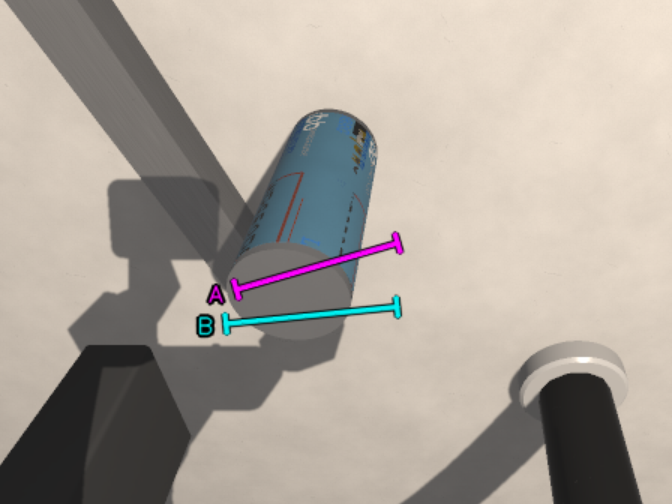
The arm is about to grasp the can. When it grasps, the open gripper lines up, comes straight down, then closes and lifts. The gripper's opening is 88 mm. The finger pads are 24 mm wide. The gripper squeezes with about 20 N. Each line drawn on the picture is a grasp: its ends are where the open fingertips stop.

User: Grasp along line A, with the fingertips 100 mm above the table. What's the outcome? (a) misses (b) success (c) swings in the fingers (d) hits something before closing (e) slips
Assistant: b
